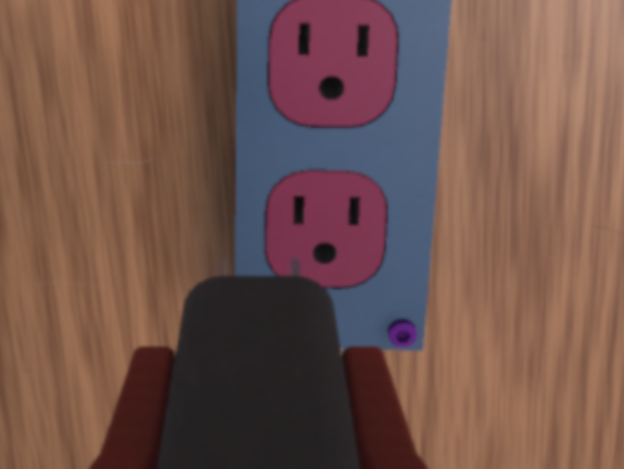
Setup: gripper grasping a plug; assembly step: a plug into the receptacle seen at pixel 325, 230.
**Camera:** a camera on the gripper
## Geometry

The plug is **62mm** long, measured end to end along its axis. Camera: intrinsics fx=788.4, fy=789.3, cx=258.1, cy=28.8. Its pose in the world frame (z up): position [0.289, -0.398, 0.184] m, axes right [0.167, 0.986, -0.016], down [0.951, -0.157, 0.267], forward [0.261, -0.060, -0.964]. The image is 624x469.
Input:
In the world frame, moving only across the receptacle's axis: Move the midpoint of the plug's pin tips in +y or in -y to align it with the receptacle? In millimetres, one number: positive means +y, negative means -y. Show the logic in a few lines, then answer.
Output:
Move right ≈ 14.2 mm, along [0.11, 0.99, 0.00]
Move away from the camera ≈ 11.2 mm, along [0.99, -0.11, 0.00]
y: 14.2 × 0.99 + 11.2 × -0.11 = 12.8 mm
Final answer: 12.8

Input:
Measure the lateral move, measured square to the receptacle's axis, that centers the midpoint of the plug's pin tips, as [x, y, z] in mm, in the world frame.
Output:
[12.6, 12.9, 0.0]

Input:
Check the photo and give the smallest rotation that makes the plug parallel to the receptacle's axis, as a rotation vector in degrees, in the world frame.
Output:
[1, 1, 0]

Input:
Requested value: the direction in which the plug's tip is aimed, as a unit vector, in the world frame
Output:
[0.02, -0.02, -1.00]

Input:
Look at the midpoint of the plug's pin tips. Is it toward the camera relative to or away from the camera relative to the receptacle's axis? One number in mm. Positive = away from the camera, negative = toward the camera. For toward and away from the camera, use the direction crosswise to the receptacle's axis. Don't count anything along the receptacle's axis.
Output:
-11.2

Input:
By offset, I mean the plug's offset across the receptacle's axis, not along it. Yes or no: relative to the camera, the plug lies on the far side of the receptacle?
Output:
No
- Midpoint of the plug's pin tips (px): (258, 299)
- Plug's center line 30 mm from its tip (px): (258, 422)
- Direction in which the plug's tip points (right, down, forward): [0.00, -0.24, 0.97]
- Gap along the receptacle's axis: 41.8 mm
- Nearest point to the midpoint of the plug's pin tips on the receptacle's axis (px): (340, 349)
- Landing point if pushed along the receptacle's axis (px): (261, 189)
